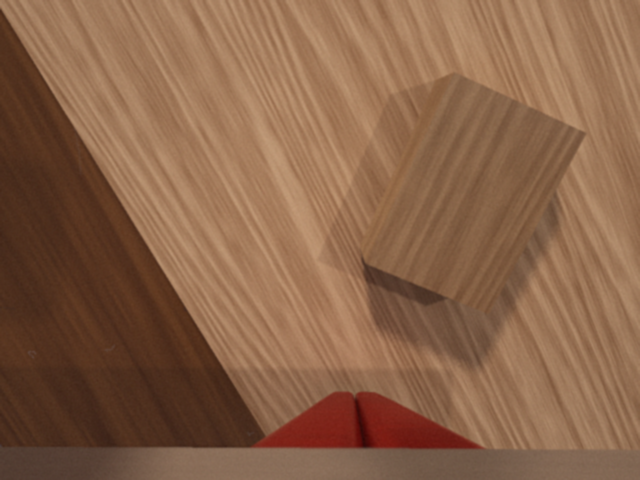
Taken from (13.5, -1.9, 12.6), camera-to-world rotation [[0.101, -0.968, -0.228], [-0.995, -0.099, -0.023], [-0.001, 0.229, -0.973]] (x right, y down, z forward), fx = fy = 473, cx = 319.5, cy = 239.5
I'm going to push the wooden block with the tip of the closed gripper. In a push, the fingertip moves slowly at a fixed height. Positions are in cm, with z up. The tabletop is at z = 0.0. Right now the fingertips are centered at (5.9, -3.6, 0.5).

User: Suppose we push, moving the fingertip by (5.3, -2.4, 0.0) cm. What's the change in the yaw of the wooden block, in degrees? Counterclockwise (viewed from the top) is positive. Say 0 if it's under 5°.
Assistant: 25

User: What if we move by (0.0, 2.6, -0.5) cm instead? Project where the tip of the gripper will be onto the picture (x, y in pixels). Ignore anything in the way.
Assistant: (265, 390)

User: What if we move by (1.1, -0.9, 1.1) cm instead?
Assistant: (397, 398)
